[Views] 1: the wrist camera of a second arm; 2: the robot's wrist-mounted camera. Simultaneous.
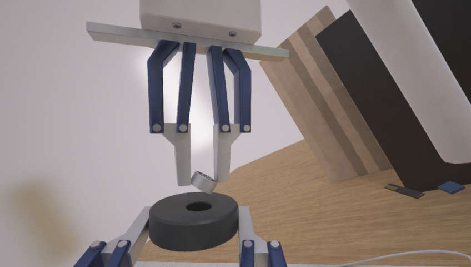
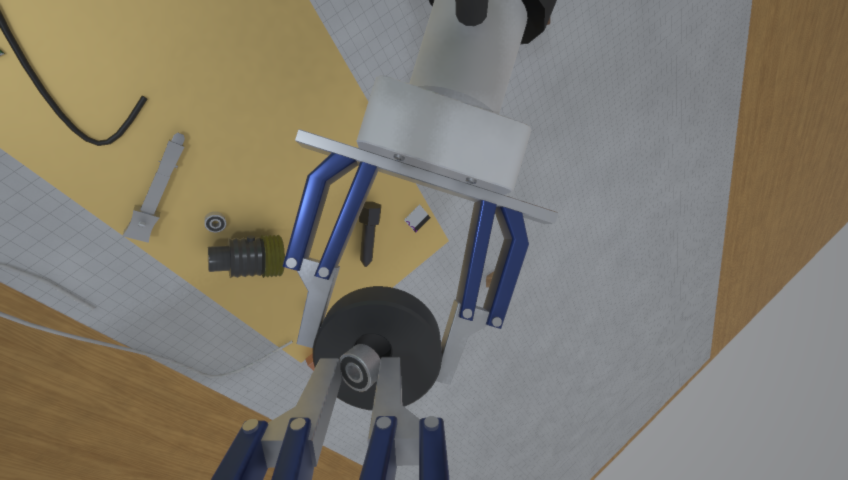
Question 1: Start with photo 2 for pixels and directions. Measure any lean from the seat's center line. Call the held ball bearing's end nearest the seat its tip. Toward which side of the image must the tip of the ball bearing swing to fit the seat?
Left
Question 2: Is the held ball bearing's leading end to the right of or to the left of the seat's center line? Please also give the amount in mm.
1.3 mm left
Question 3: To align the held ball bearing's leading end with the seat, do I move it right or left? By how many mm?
1.3 mm right
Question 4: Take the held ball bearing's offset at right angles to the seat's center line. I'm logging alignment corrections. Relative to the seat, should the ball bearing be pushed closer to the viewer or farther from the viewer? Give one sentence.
It should be pushed farther from the viewer.
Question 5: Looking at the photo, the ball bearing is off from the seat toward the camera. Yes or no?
Yes
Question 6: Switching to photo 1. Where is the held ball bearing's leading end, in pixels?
(200, 187)
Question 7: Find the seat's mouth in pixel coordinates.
(199, 206)
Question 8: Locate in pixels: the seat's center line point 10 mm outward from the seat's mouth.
(199, 191)
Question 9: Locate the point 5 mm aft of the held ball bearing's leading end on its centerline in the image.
(204, 180)
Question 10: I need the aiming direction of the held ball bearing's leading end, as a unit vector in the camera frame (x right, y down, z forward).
[-0.48, 0.87, -0.12]
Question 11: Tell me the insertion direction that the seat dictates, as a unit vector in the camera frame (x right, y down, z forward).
[0.00, 1.00, 0.02]
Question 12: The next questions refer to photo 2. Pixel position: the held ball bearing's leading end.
(366, 362)
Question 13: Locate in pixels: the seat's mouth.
(372, 351)
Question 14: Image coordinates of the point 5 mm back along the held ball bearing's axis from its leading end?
(358, 368)
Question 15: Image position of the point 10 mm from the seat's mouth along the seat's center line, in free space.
(369, 364)
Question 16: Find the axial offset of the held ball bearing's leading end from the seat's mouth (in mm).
13.5
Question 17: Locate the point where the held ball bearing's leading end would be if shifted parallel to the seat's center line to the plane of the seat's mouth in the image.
(370, 344)
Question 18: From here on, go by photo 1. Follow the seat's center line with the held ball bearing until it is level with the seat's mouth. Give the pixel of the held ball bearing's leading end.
(200, 207)
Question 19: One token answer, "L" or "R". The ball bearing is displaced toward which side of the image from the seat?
R
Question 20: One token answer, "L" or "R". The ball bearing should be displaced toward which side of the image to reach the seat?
L
